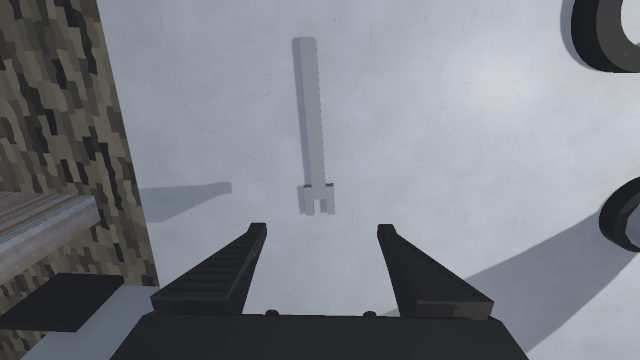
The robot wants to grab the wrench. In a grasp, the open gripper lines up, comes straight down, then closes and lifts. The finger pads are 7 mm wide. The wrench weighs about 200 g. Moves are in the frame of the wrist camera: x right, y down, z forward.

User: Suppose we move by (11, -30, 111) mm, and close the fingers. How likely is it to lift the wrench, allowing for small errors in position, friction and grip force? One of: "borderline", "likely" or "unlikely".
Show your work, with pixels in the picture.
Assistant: Open fingertips: (299, 179) and (364, 180)
Their height above the table: 18 mm
Way in: clear.
Between the pads: nothing. They close 10 mm short of it.
Answer: unlikely

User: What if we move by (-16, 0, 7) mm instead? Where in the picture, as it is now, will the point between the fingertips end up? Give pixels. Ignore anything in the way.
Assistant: (296, 227)

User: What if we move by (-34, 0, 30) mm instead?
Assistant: (274, 221)

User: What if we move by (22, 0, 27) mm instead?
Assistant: (352, 222)

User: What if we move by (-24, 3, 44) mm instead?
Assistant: (290, 222)

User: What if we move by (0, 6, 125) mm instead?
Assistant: (321, 213)

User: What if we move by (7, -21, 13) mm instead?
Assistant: (332, 193)

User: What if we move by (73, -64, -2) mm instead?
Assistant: (443, 123)
